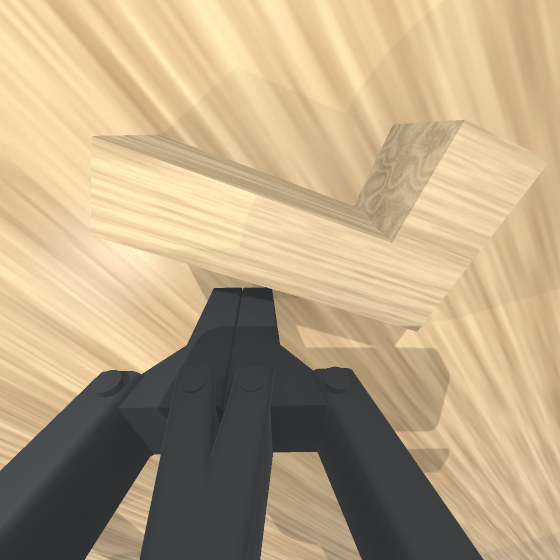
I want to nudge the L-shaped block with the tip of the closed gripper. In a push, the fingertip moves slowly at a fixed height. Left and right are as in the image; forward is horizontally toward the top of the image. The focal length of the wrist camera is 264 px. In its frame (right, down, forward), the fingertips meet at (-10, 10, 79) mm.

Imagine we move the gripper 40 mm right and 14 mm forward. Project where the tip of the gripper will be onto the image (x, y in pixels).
(387, 271)

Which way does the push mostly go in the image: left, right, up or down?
right

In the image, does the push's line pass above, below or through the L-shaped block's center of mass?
Below it

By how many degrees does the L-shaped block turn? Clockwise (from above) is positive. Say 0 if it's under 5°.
-20
